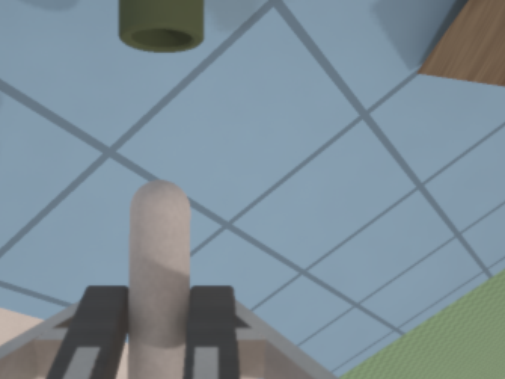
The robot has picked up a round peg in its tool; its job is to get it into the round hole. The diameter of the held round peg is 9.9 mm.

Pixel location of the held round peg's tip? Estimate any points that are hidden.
(160, 180)
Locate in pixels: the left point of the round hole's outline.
(131, 39)
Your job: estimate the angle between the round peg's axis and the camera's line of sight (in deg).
83 degrees
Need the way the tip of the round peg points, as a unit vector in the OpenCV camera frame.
[0.00, -1.00, 0.05]
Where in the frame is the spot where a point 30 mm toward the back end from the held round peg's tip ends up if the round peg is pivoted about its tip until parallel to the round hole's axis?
(160, 365)
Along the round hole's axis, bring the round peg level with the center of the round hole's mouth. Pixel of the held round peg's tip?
(160, 37)
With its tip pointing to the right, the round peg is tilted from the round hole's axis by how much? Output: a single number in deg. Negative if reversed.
0
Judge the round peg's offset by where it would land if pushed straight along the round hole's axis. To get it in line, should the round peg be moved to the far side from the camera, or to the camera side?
To the far side from the camera, 1.6 mm.
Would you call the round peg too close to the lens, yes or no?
Yes
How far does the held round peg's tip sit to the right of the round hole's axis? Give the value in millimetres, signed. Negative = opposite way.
-0.2
